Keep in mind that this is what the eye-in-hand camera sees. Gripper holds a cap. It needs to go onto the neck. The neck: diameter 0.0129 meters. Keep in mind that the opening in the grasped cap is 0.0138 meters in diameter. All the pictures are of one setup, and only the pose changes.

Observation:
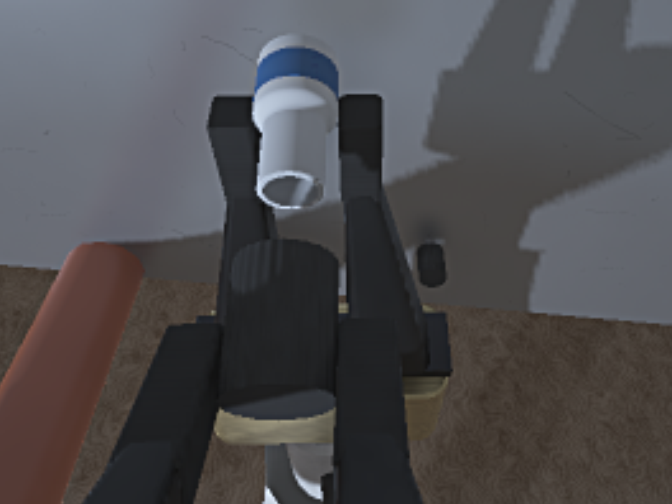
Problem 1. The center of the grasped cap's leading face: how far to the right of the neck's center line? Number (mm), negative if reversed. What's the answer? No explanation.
0.0
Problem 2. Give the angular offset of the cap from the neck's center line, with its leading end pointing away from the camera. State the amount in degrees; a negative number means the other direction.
0.0
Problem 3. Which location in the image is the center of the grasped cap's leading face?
[286, 264]
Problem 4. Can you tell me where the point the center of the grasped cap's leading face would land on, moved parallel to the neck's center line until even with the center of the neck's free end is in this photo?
[290, 191]

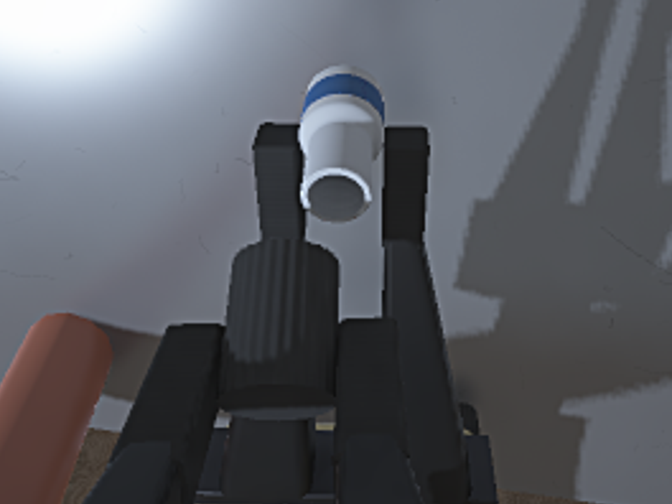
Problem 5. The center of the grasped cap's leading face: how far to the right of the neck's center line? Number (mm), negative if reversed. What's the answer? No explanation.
-7.2
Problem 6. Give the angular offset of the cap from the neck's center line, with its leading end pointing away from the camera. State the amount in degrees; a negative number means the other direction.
-16.5
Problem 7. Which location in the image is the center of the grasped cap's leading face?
[286, 264]
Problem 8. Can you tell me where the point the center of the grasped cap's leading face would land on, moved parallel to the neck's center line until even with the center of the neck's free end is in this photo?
[293, 222]

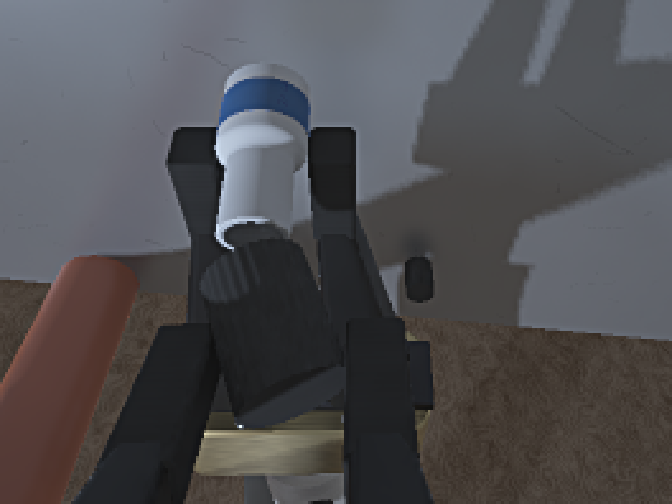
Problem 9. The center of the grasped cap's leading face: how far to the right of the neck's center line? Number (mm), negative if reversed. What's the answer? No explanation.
+0.6
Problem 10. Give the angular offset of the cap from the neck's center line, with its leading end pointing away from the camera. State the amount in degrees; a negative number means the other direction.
+5.1
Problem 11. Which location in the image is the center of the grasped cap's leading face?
[253, 270]
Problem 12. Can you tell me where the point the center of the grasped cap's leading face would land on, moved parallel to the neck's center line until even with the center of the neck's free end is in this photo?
[255, 245]
